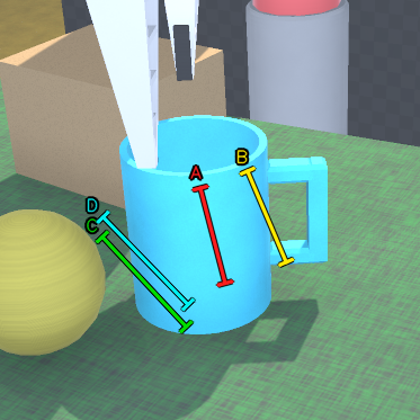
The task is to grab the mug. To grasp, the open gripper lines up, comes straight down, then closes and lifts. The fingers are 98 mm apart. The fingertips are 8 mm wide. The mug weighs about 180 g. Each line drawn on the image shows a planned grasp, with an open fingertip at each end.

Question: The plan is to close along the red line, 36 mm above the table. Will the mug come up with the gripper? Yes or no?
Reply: Yes
